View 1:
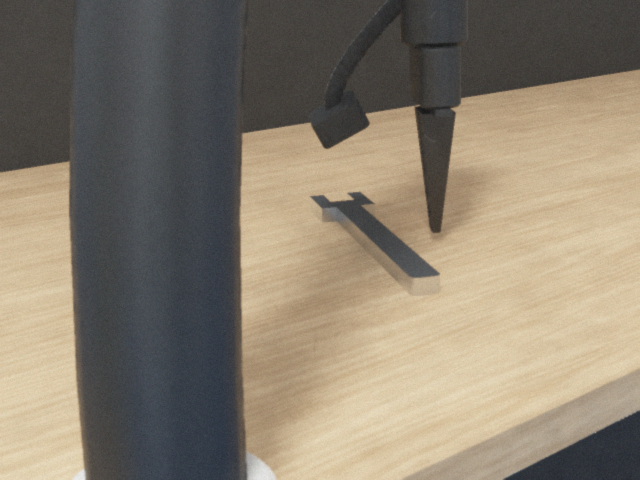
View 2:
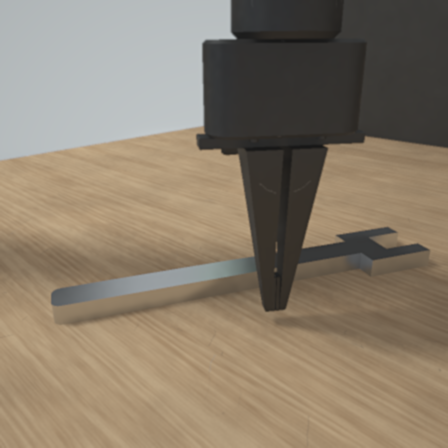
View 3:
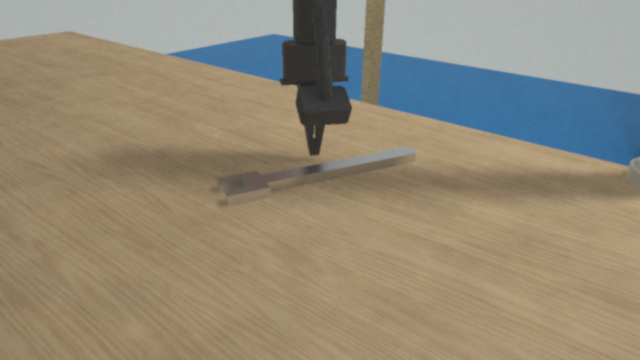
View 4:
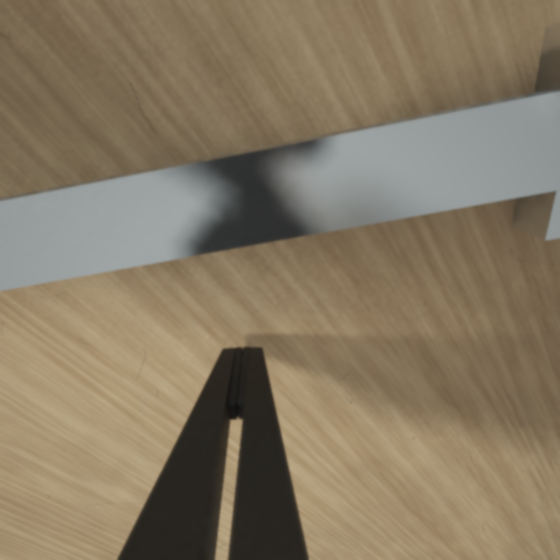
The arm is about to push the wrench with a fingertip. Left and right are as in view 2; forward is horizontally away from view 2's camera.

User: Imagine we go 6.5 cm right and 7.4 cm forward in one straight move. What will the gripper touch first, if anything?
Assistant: The wrench
